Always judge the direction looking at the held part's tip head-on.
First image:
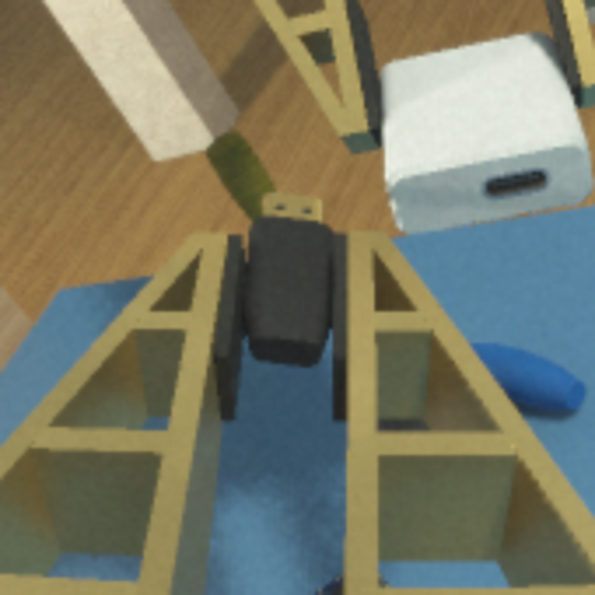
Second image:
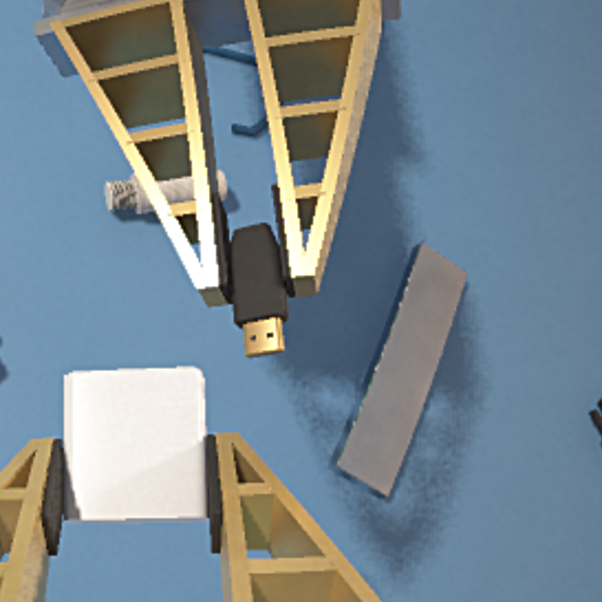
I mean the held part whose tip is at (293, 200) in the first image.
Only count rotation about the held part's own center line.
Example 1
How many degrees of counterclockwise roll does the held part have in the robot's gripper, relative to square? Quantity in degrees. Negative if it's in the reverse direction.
+10
